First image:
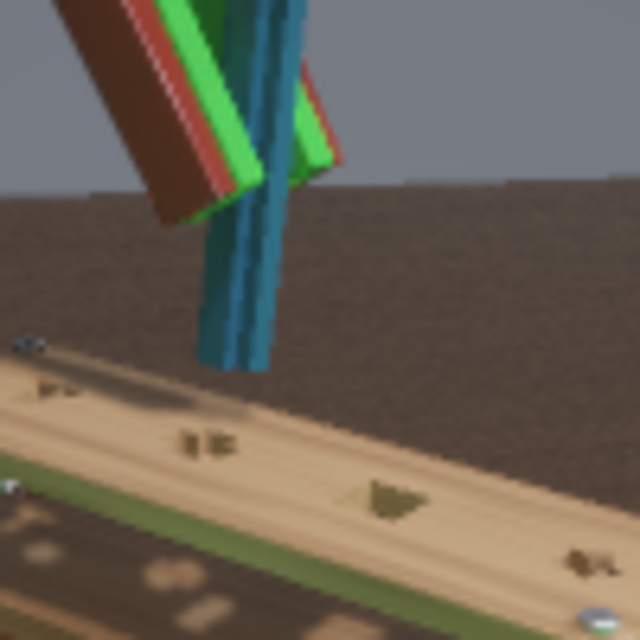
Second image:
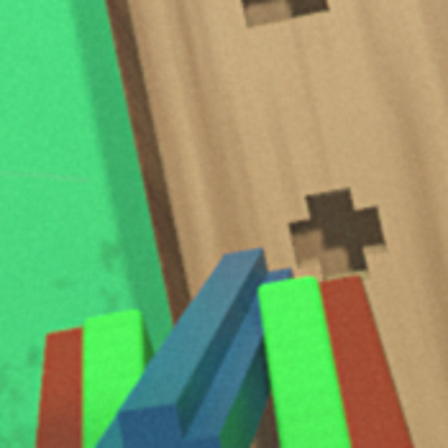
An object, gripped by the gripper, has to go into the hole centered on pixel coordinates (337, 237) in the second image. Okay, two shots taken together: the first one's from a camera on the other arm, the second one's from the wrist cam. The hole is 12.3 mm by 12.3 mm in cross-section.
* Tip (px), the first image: [231, 362]
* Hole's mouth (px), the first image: [201, 444]
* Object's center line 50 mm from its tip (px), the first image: [263, 42]
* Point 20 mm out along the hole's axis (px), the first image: [202, 324]
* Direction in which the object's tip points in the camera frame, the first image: [-0.14, 0.90, 0.42]
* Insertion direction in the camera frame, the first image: [-0.06, 0.86, 0.50]
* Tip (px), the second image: [253, 294]
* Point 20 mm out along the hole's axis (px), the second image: [345, 270]
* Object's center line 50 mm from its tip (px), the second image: [185, 427]
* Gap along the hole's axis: 10 mm
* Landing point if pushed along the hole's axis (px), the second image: [254, 276]
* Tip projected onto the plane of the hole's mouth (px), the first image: [230, 420]
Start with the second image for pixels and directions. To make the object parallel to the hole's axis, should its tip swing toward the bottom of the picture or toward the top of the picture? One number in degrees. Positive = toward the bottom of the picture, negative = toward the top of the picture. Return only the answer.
0
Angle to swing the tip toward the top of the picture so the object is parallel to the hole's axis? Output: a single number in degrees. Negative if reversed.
0
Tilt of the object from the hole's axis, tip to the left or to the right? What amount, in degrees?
Right, 6°
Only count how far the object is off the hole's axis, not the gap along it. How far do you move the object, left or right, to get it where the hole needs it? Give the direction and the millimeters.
11 mm right
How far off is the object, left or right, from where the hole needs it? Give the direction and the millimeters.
11 mm left
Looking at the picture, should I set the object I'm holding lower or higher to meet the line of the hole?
higher
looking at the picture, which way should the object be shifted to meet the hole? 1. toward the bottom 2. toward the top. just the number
2
